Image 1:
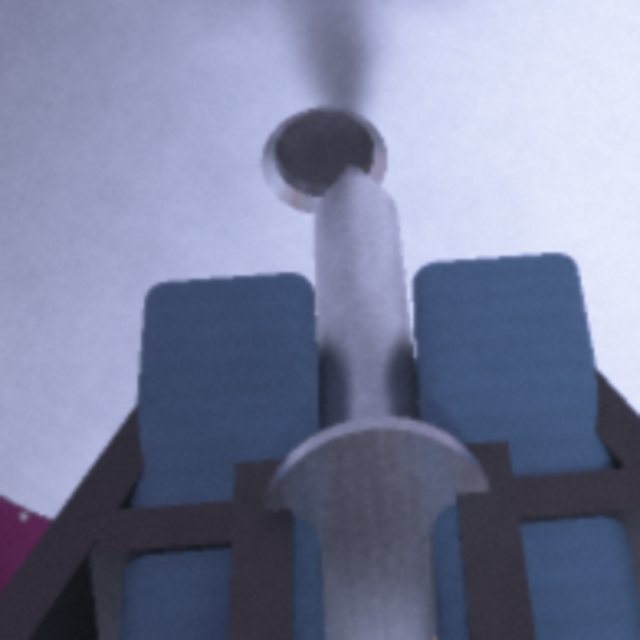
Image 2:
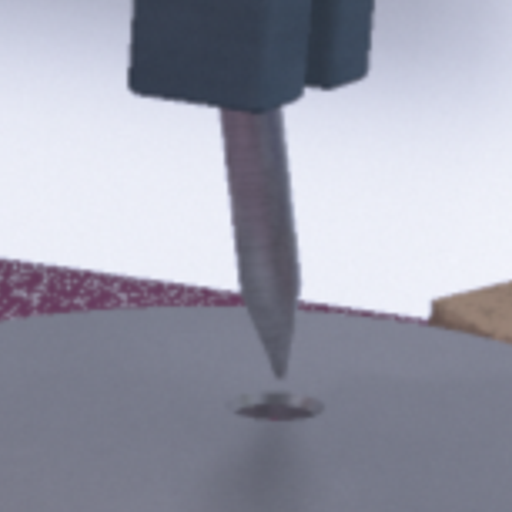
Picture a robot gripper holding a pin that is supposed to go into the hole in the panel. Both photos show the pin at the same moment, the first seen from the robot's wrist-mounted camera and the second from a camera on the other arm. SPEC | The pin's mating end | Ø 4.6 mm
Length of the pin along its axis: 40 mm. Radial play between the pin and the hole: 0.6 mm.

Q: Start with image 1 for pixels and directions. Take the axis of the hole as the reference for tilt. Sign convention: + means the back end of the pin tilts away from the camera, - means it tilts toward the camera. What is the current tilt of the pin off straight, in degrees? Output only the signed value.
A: -11
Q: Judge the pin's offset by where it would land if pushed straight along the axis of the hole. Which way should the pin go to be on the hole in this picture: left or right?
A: left
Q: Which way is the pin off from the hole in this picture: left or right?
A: right
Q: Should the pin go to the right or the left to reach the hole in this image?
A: The left
